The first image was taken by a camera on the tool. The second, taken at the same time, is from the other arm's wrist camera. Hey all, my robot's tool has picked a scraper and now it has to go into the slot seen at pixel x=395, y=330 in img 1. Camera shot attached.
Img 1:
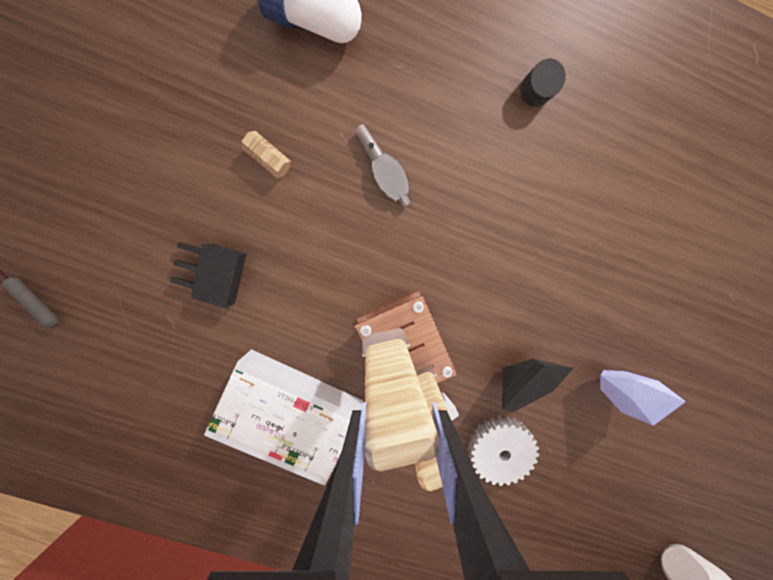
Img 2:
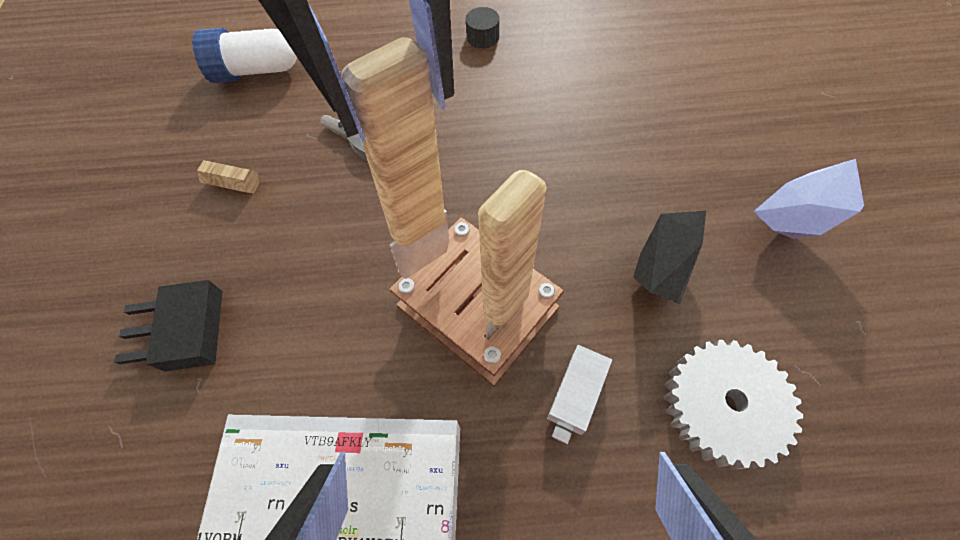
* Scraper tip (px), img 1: [383, 332]
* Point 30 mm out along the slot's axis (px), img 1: [399, 347]
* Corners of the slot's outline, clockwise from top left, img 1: [376, 337], [413, 321], [414, 324], [378, 340]
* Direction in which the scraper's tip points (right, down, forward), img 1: [-0.06, -0.18, 0.98]
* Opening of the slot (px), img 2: [447, 270]
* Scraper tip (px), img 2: [426, 265]
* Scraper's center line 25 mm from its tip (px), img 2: [419, 235]
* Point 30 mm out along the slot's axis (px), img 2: [441, 236]
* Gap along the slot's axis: 8.9 mm
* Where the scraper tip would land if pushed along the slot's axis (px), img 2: [428, 274]
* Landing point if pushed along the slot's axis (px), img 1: [382, 327]
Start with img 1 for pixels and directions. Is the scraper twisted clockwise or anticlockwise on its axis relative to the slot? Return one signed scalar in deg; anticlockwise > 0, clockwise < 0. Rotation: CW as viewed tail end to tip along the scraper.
-12
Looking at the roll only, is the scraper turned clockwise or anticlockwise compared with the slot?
Clockwise
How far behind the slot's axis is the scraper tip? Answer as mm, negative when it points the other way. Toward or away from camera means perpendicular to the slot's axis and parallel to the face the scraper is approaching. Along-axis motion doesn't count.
-3.2
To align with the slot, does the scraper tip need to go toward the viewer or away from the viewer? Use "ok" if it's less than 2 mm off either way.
Away
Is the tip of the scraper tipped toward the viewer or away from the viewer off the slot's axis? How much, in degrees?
1° toward
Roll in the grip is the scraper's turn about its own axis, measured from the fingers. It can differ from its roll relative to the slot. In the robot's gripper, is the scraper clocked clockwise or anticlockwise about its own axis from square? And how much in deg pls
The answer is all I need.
12° anticlockwise
